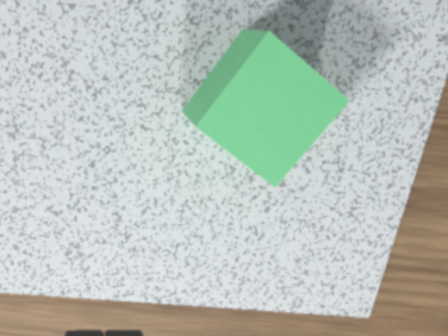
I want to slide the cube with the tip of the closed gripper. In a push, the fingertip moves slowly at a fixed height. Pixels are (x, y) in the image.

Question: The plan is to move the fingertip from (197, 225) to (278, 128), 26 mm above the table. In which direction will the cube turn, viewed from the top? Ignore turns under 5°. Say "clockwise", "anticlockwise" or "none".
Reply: anticlockwise
